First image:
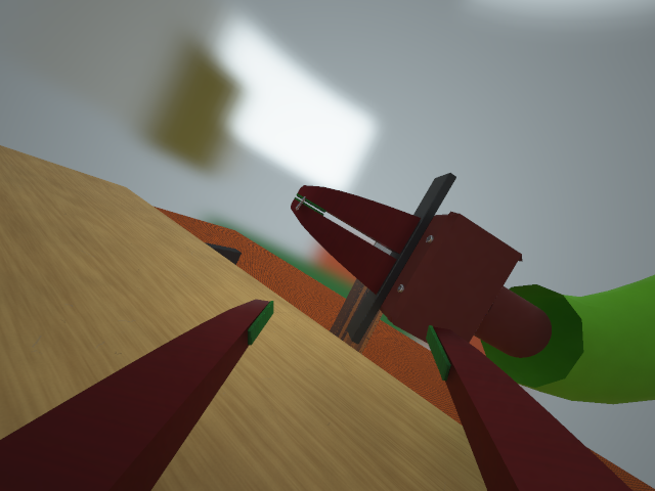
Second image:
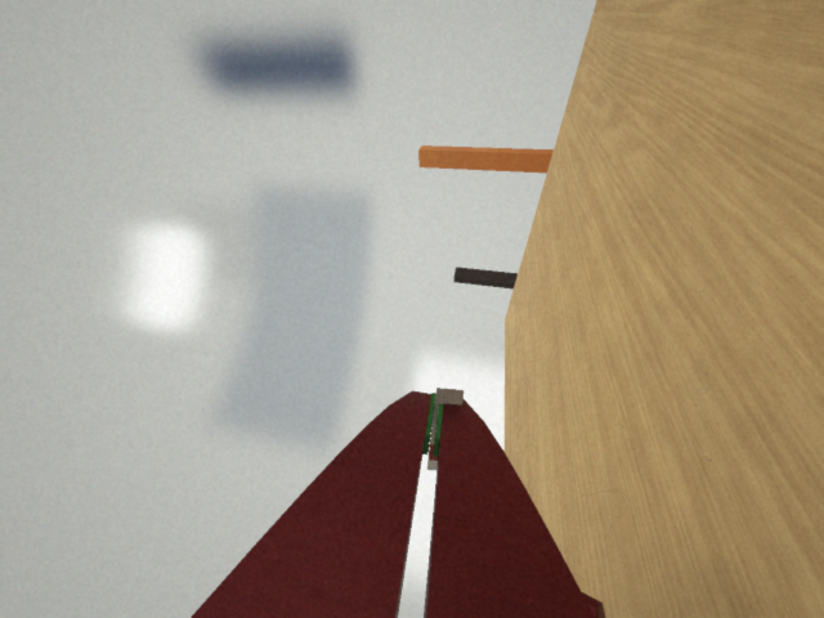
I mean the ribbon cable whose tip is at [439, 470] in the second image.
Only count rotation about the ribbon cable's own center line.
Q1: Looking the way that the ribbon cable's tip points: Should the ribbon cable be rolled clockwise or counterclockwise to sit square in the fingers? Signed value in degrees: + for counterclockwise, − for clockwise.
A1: -7
